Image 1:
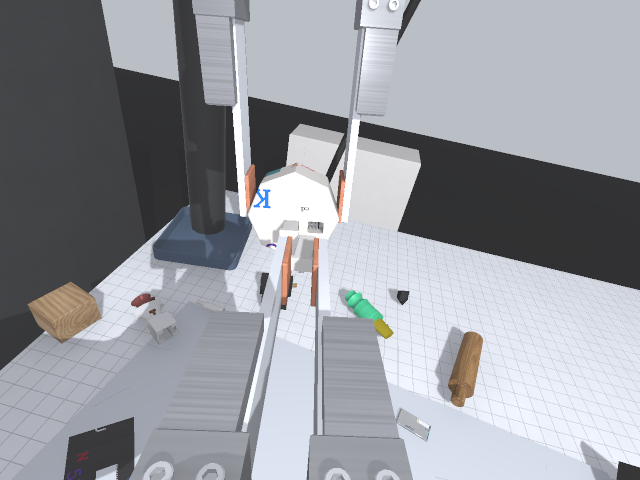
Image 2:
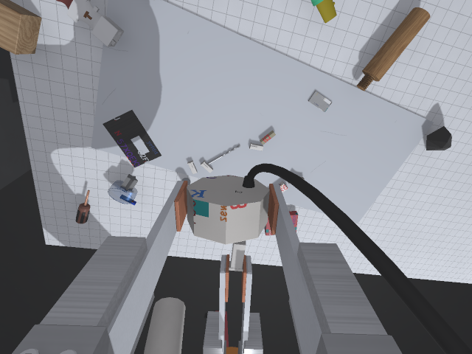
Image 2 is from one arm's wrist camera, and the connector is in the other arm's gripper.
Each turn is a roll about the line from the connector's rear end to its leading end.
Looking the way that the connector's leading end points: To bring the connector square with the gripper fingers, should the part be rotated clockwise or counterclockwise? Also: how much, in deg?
Clockwise, 0.1 degrees
